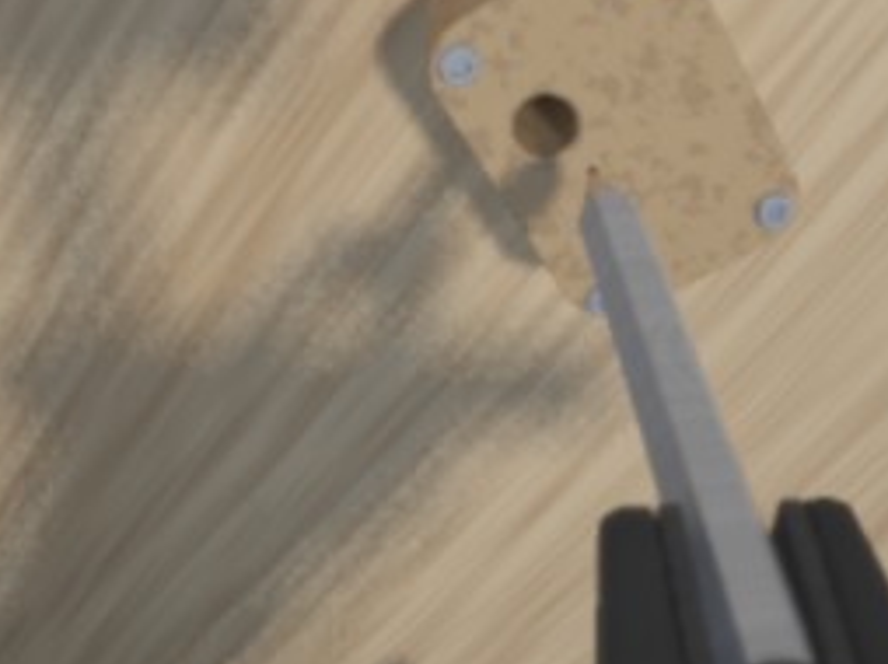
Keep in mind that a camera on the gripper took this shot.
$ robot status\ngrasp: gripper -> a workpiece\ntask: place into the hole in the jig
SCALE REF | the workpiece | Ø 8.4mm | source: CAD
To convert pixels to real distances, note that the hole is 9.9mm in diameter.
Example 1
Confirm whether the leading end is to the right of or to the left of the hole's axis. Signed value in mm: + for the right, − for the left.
4.6
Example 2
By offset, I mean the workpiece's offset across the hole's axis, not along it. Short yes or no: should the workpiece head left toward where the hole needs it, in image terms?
Yes
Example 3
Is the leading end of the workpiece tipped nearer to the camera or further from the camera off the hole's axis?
nearer
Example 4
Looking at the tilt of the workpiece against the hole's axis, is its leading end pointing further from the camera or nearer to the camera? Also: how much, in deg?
2° nearer
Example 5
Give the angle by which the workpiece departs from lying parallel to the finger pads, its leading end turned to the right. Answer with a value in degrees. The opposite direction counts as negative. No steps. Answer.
-2
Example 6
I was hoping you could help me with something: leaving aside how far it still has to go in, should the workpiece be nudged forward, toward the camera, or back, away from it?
forward
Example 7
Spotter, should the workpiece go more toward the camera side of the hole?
Yes
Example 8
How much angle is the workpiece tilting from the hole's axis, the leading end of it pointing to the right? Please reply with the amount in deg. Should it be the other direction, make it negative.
-1
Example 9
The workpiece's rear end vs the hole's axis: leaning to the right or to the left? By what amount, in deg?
1° right
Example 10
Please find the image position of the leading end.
(591, 168)
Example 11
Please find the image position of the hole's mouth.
(545, 127)
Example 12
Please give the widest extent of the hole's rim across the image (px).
68
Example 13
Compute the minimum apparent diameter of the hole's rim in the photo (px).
62
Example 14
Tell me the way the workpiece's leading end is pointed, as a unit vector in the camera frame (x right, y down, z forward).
[-0.02, -0.45, 0.89]
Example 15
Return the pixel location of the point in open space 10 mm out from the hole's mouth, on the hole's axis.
(552, 156)
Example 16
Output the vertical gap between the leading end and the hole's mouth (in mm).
12.6
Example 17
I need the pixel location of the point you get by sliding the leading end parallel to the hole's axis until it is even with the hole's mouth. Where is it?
(579, 132)
